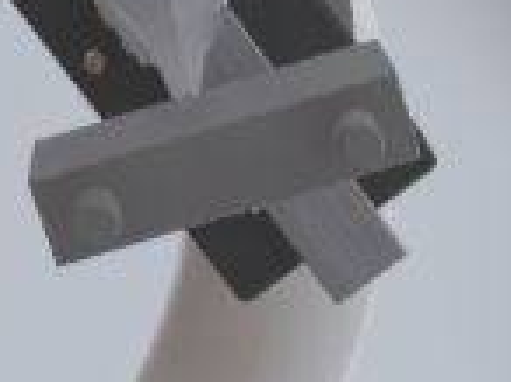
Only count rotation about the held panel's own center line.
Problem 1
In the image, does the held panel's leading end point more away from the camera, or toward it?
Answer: Toward
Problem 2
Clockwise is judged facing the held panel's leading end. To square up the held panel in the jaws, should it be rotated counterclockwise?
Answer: Yes
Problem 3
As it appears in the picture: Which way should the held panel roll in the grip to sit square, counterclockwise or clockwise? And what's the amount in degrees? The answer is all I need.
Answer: 19.3° counterclockwise
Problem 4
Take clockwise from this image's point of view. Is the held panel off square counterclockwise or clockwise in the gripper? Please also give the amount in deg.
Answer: 19.3° clockwise
